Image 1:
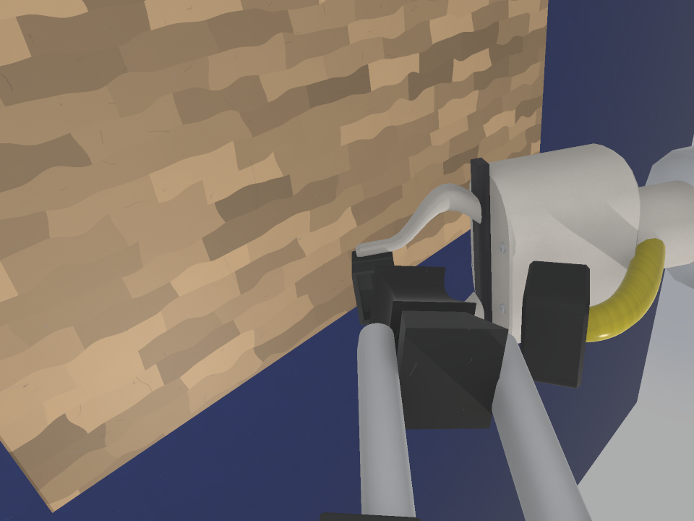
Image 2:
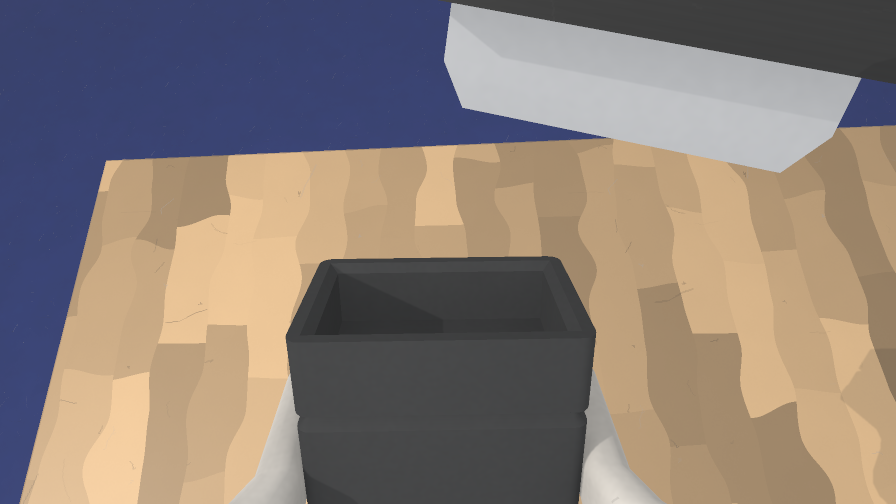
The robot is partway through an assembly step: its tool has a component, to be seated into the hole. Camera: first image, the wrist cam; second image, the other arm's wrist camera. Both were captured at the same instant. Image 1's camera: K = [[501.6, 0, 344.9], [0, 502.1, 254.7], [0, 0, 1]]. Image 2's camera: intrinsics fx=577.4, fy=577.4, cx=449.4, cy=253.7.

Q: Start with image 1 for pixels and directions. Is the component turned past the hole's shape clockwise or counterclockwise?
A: clockwise

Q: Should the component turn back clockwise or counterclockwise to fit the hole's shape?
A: counterclockwise

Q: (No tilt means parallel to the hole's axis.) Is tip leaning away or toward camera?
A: away

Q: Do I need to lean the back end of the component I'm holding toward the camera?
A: No.

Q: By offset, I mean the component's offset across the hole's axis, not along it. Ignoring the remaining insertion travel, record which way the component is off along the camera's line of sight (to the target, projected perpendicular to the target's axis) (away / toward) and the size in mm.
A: Toward, 14.1 mm

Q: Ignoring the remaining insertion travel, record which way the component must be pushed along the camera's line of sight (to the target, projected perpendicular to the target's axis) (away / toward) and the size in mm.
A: Away, 14.1 mm

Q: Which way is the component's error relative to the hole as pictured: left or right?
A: Right

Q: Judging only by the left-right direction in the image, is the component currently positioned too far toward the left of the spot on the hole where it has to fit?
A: No

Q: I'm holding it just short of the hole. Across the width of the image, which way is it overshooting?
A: To the right.

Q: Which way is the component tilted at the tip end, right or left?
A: Left
